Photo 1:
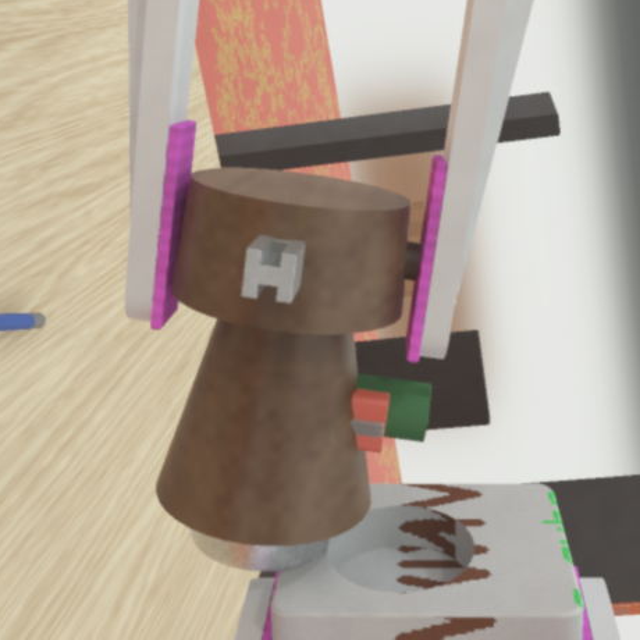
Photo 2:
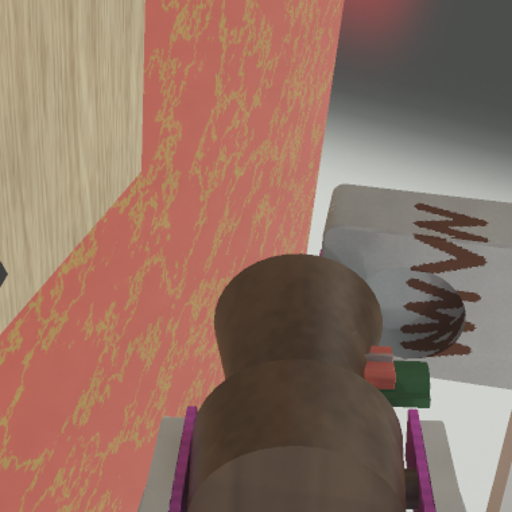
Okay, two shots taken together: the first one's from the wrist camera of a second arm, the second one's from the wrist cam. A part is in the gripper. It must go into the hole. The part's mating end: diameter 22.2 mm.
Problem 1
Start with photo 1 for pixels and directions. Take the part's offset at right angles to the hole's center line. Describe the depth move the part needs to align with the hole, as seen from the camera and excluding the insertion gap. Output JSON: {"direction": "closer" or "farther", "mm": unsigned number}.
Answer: {"direction": "closer", "mm": 3.3}

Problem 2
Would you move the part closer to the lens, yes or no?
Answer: Yes

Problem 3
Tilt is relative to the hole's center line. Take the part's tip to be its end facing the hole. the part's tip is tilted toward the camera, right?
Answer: yes

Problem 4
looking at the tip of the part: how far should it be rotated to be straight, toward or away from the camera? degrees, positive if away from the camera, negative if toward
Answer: +3°
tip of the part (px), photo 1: [260, 533]
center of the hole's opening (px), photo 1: [401, 545]
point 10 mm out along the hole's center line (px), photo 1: [400, 488]
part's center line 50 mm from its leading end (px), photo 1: [298, 225]
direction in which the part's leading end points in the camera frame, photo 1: [-0.14, 0.98, 0.17]
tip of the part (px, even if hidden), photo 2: [298, 302]
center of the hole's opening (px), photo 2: [407, 314]
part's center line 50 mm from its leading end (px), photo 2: [296, 498]
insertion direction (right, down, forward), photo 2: [0.18, -0.44, 0.88]
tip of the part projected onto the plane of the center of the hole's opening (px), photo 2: [299, 297]
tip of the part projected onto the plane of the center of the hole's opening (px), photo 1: [260, 543]
